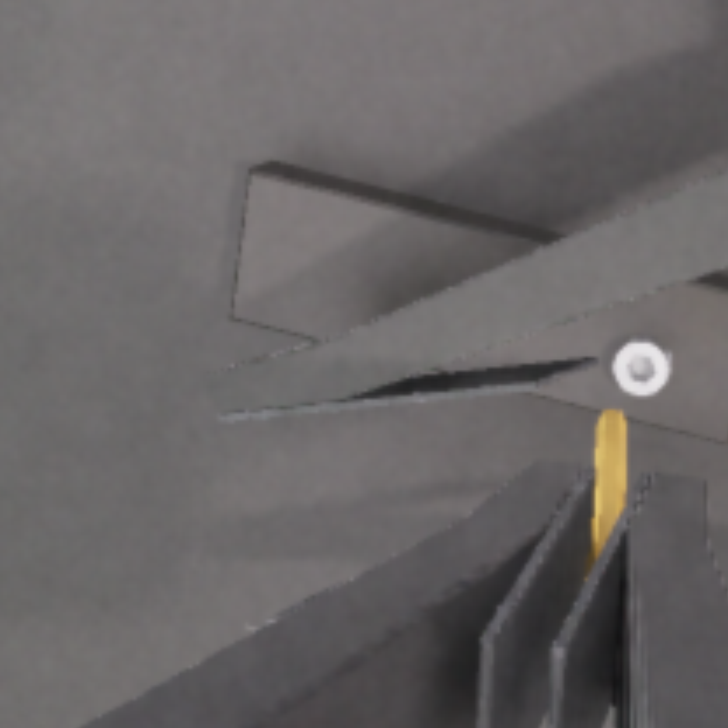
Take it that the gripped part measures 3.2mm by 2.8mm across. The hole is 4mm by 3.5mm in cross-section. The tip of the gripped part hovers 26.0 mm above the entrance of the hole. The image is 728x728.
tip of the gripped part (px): (612, 421)
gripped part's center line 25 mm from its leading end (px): (609, 472)
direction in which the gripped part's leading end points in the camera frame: [-0.05, -0.34, 0.94]
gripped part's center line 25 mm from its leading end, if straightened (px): (575, 481)
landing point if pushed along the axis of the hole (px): (643, 371)
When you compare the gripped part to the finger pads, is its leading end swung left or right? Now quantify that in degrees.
8° left
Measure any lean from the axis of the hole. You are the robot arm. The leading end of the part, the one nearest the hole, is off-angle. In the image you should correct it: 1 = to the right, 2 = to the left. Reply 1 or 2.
1
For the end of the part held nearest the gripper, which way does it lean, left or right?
right
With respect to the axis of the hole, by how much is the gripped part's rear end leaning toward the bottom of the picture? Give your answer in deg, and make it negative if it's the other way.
-2
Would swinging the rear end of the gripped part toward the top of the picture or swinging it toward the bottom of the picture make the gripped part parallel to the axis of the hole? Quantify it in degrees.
2° down
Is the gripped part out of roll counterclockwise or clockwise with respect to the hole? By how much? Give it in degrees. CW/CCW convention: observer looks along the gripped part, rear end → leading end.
Unclear from this view: somewhere between 21° clockwise and 12° counterclockwise. I'd look again from closer, or from another side.
